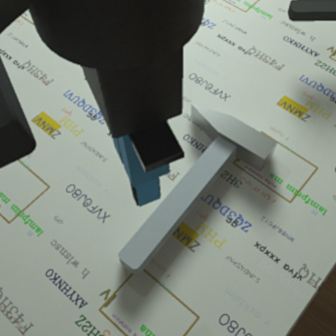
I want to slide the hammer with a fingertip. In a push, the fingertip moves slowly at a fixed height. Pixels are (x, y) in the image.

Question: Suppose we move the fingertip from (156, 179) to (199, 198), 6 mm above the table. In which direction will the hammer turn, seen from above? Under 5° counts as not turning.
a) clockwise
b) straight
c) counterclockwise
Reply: c
